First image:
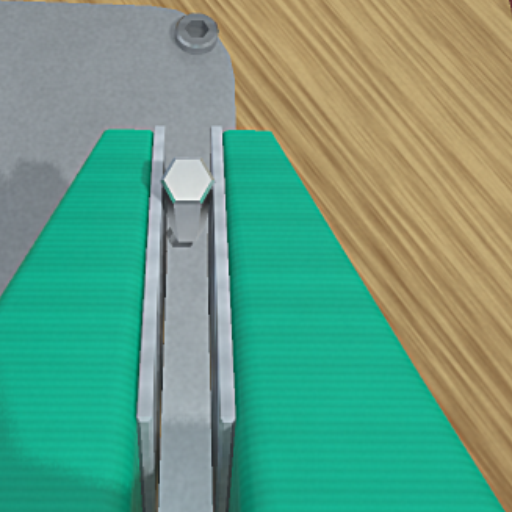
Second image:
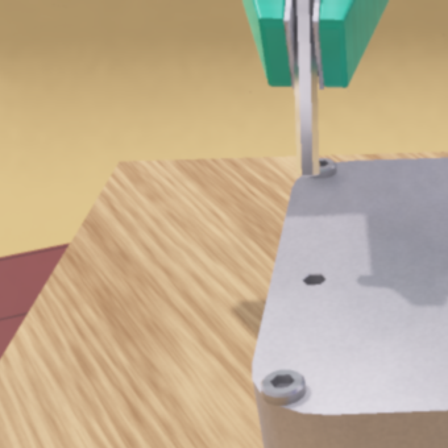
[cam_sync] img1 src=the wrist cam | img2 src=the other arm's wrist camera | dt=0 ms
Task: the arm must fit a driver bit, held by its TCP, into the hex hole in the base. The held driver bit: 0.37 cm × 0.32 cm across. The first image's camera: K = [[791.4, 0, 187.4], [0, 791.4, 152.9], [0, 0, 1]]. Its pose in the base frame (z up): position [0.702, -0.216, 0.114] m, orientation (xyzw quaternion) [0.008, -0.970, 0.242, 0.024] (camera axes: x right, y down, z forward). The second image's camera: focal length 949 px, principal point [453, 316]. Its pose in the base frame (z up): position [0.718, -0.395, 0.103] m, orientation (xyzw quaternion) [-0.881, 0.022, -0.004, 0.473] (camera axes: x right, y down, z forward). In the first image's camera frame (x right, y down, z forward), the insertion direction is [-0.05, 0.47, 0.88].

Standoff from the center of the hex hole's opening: 17 mm
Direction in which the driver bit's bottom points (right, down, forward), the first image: [0.00, 0.19, 0.98]
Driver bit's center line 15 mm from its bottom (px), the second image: [306, 82]
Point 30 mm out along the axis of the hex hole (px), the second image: [296, 112]
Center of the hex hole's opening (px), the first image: [181, 233]
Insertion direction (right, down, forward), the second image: [0.01, 0.83, 0.55]

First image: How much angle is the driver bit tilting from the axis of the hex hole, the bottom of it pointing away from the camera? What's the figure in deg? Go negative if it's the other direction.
17

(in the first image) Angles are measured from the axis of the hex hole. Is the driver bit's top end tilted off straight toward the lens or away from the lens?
Toward the lens, 17 degrees.
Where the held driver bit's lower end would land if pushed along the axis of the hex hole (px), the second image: [317, 261]
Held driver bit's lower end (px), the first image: [187, 227]
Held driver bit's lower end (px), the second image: [308, 175]
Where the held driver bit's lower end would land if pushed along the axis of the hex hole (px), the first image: [180, 278]

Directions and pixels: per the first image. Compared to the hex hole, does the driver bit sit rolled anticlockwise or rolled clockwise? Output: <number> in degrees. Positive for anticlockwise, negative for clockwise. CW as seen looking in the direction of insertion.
0
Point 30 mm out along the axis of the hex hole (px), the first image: [195, 114]

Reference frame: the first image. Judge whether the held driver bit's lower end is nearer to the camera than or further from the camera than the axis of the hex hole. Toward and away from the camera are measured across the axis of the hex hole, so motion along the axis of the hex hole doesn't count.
Nearer

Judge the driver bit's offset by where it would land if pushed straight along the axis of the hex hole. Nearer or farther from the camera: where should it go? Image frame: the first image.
farther
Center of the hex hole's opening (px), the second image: [314, 278]
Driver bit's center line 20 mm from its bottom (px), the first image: [187, 202]

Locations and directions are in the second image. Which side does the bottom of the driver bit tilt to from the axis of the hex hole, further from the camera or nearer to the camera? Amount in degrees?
16° nearer

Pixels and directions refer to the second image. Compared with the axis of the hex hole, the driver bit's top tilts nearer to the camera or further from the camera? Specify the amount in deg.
16° further
